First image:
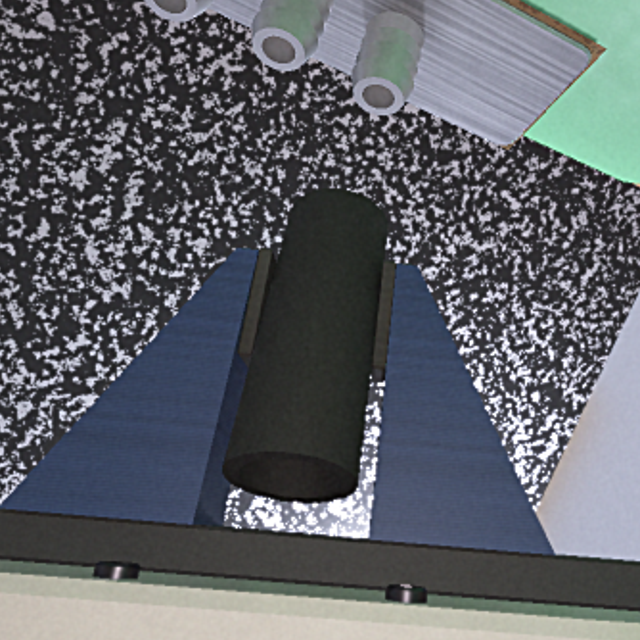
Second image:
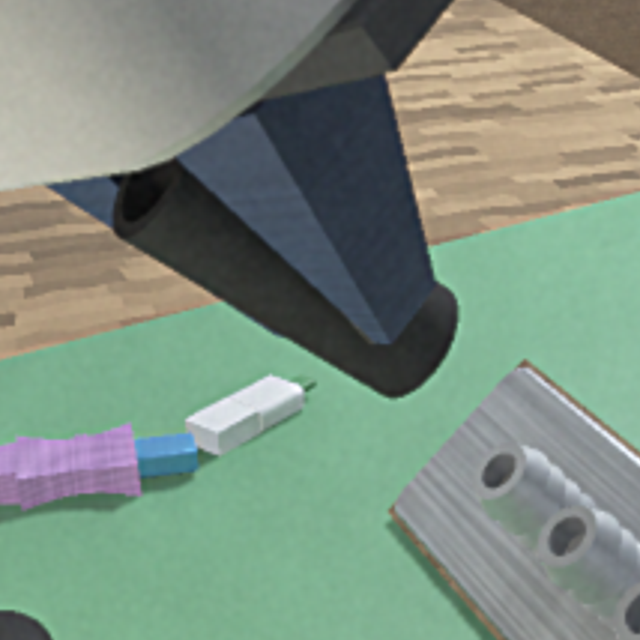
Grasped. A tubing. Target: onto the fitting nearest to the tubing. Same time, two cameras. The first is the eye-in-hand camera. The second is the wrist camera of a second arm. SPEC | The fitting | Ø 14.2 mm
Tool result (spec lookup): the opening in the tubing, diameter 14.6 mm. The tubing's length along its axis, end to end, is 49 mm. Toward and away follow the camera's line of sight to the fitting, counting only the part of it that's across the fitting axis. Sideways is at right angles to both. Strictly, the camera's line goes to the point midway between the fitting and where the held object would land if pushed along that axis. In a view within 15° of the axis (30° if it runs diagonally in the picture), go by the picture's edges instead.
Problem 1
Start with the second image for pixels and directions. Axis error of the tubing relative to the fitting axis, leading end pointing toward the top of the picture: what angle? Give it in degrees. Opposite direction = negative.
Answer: 8

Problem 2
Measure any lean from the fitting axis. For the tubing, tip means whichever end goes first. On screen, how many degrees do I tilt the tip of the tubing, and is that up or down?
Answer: 8°, down

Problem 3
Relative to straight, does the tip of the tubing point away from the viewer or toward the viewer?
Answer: toward

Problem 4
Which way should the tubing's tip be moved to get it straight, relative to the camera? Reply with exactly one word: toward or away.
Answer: away
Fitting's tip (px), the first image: (378, 96)
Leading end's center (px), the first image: (339, 222)
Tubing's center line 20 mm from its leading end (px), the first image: (323, 307)
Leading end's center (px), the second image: (415, 342)
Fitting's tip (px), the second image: (498, 470)
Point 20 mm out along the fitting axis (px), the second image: (428, 408)
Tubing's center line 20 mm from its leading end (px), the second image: (318, 280)
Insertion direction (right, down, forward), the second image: [0.63, 0.42, 0.65]
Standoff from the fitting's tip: 29.9 mm
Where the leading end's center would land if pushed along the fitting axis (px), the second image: (522, 441)
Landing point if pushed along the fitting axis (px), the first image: (369, 115)

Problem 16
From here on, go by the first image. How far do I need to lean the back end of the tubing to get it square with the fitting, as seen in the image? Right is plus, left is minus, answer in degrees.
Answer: -4°

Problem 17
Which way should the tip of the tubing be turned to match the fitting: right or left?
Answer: Right

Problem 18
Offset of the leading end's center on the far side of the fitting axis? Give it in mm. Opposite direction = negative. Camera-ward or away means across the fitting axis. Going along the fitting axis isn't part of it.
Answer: 6.2

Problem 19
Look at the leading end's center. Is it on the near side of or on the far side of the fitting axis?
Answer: Far side
